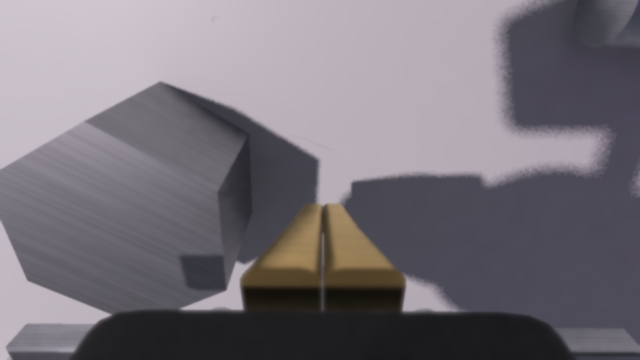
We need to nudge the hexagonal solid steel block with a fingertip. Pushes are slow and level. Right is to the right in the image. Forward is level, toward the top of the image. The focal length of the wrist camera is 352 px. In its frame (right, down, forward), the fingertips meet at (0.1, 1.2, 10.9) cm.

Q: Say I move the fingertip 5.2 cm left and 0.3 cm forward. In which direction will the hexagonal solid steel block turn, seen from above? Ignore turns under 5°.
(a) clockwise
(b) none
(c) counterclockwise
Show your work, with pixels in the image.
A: The push goes from (323, 218) to (152, 208).
In the image, it goes mostly left.
The center of mass is at (149, 199). Projected to the push's height, it's at (141, 209).
The push's line passes through the center of mass.
Pushing left, through the center of mass, slides it with almost no turn.
Answer: b
